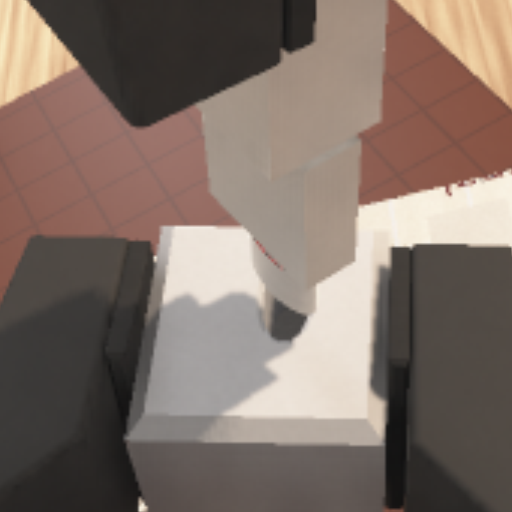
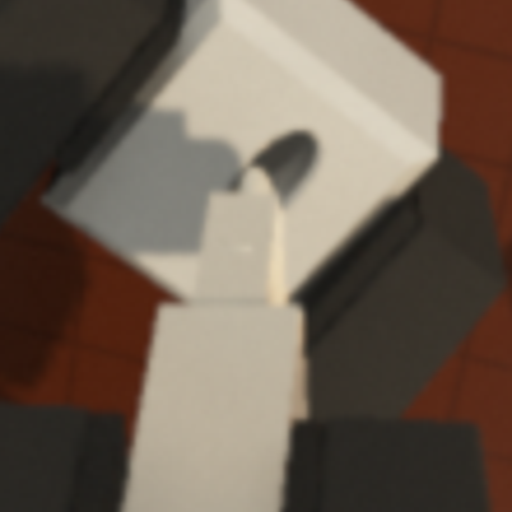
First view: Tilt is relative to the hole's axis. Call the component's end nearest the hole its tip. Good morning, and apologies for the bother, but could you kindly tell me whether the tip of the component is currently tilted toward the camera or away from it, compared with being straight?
Away
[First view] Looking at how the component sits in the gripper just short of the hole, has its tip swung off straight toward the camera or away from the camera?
Its tip has swung 3° away from the camera.
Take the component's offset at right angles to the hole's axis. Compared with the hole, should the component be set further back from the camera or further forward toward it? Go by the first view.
Further back
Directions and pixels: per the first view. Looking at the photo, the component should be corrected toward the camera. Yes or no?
No
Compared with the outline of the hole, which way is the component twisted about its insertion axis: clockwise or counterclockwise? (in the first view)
It's twisted counterclockwise.
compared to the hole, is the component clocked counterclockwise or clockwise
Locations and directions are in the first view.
counterclockwise
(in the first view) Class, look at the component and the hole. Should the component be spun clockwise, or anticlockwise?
clockwise
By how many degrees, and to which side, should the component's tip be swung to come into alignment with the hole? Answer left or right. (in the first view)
2 degrees, right
